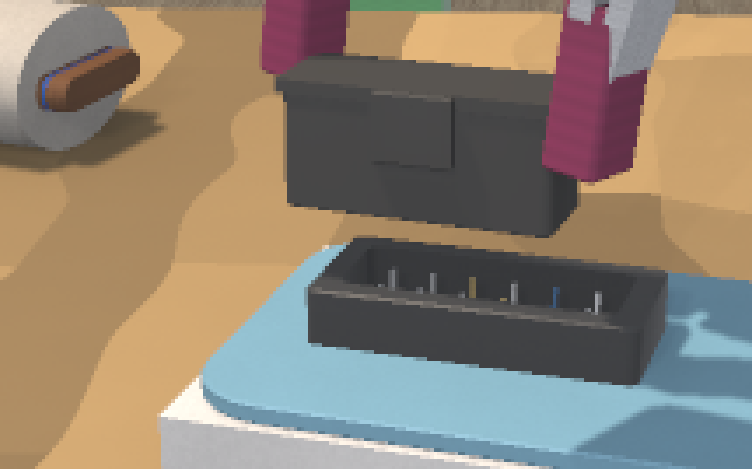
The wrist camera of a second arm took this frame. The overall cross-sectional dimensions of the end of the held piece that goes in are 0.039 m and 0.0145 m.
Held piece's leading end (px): (430, 205)
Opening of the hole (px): (488, 278)
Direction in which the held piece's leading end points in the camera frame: [0.03, 0.93, 0.37]
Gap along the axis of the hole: 10.4 mm
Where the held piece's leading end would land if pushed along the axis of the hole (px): (430, 274)
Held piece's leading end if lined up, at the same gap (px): (489, 209)
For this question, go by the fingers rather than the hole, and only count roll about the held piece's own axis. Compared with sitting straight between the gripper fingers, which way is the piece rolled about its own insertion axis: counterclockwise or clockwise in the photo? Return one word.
counterclockwise
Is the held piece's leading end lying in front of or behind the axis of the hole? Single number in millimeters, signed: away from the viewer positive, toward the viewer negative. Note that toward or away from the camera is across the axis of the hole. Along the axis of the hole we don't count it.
1.3
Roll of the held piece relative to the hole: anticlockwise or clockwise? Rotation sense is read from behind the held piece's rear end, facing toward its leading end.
Clockwise
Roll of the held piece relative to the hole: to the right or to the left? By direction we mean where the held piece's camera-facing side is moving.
Left
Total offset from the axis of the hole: 8.3 mm
